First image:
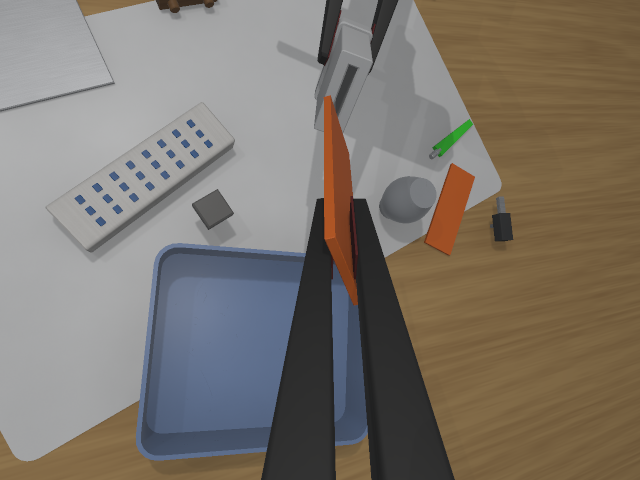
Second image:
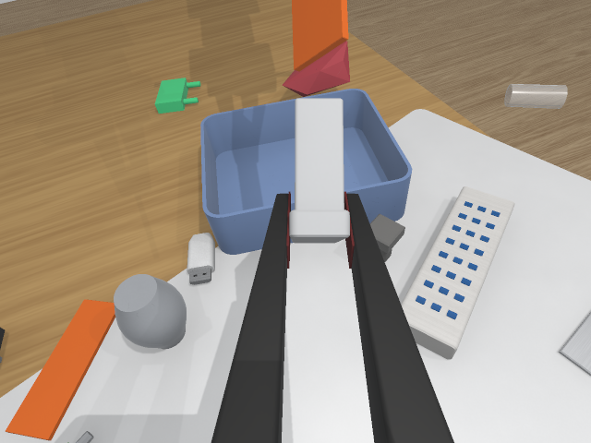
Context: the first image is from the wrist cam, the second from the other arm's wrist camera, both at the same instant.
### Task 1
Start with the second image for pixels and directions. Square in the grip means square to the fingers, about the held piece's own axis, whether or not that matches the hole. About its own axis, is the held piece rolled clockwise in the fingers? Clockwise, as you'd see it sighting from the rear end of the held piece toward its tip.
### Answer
No
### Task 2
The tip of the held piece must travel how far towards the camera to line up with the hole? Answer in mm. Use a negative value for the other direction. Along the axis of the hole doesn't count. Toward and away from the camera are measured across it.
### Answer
1.7
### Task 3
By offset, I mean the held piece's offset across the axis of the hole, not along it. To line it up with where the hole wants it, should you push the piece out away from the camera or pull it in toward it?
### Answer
Pull in
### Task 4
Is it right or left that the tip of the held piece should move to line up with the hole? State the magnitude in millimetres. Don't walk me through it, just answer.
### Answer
Left, 1.1 mm
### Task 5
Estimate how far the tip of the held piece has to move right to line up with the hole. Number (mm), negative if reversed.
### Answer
-1.1
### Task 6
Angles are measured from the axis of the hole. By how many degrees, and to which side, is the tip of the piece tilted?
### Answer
2° to the right
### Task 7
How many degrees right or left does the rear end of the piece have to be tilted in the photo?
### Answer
2° right.
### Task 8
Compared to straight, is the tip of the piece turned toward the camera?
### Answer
No
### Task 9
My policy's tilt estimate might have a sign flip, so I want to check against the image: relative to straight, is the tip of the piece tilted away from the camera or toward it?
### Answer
The tip is tilted away from the camera.
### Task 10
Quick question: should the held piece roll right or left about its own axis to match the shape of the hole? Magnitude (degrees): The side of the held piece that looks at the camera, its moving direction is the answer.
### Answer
Left, 37°
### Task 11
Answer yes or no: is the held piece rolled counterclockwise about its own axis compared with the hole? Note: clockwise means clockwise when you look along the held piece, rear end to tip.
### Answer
Yes
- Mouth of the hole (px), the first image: (341, 97)
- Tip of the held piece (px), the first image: (337, 126)
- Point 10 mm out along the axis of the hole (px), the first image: (341, 107)
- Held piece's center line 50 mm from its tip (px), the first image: (341, 203)
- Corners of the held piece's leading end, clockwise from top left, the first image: (323, 96), (330, 94), (349, 153), (343, 155)
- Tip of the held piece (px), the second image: (319, 56)
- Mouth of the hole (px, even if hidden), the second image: (316, 121)
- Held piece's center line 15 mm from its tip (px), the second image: (317, 14)
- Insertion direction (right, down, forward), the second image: [0.00, 0.99, -0.10]
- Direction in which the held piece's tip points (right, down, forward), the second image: [0.03, 1.00, -0.07]
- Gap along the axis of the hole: 24.3 mm
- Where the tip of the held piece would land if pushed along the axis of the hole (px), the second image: (319, 123)
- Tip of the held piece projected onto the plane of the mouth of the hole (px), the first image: (337, 99)
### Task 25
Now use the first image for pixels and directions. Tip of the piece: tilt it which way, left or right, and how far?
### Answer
2° to the right
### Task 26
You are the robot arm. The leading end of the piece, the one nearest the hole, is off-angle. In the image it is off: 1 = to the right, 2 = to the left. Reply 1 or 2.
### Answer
2
